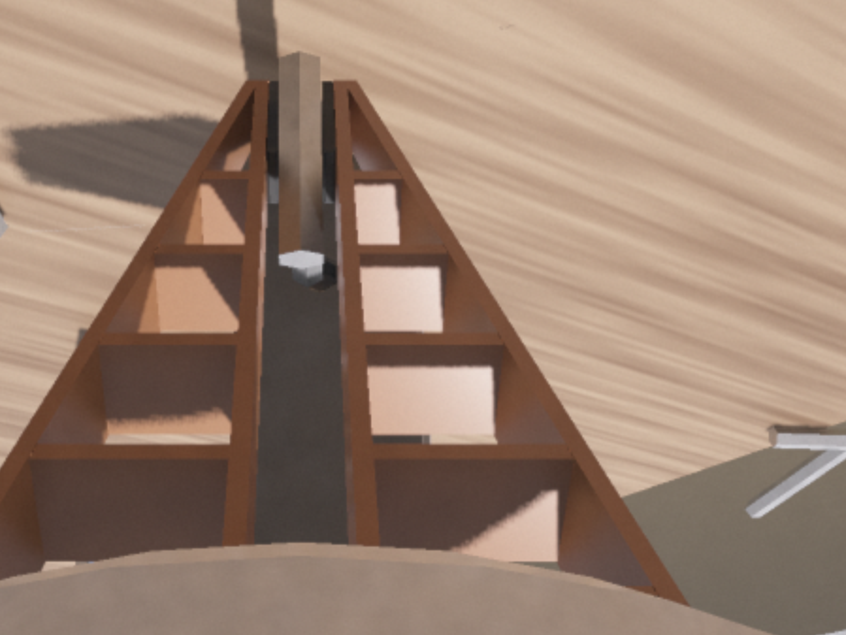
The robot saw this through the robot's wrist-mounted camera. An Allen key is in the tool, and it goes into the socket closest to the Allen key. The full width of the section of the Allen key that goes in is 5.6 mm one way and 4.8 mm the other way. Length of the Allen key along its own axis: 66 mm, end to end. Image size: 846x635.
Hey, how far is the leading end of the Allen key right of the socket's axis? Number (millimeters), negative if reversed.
-1.9
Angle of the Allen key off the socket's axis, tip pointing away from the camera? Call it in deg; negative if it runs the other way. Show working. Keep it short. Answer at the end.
If it were straight, the Allen key would be seen about 28° from end-on
It's seen about 20° from end-on
Its rear end leans 28 - 20 = 8° towards the camera, so its tip points away from the camera
=> 8
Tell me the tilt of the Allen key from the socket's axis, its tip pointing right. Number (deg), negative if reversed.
-5
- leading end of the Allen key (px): [307, 272]
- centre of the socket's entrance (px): [319, 273]
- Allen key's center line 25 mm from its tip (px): [305, 211]
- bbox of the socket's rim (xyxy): [303, 257, 336, 289]
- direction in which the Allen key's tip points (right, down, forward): [0.02, 0.45, 0.90]
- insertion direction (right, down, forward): [0.13, 0.54, 0.83]
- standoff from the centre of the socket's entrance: 5.4 mm
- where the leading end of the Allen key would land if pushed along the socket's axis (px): [311, 286]
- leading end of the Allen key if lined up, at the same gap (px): [315, 258]
